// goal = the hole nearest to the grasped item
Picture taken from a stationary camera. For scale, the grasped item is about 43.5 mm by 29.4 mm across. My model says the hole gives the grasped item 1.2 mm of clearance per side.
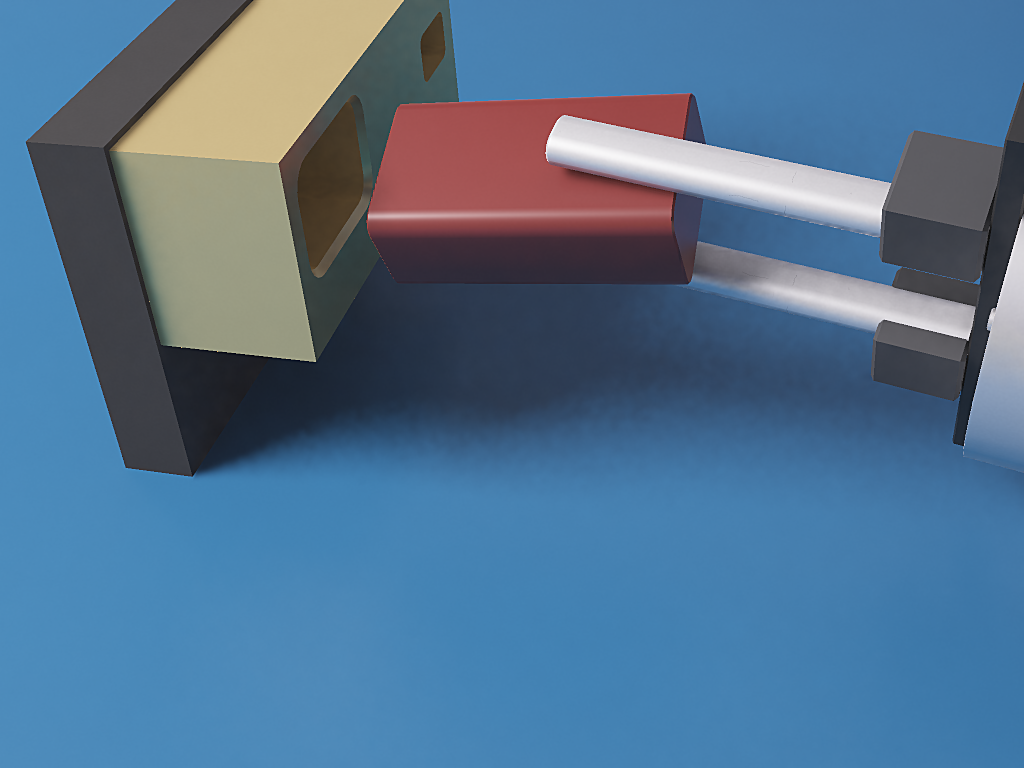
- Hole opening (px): (337, 185)
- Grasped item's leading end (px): (399, 193)
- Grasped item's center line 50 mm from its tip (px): (577, 190)
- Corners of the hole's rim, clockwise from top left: (357, 94), (372, 192), (315, 279), (297, 176)
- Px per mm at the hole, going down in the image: 3.7
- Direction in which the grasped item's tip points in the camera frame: [-0.95, -0.02, 0.31]
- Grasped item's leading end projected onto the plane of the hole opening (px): (336, 188)

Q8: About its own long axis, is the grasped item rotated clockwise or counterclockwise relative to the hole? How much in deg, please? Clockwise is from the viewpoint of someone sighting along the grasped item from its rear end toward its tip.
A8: Counterclockwise, 22 degrees

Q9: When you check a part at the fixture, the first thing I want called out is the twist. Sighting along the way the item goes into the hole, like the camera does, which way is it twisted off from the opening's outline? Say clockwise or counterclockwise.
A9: counterclockwise

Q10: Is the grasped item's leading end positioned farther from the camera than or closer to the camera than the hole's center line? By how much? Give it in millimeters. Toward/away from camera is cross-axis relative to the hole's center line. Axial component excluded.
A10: Closer, 0.6 mm

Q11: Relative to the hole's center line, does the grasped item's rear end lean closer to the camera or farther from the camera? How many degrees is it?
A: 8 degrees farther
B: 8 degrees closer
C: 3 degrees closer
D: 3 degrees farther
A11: C

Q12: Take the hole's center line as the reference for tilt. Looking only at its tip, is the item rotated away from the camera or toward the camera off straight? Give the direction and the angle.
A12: Away from the camera, 3°

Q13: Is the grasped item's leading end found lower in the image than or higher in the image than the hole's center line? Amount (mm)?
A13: Lower, 1.1 mm

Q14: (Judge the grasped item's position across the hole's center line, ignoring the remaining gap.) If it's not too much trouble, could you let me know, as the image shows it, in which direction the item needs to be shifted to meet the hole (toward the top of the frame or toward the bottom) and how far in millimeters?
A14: Toward the top of the frame, 1.1 mm
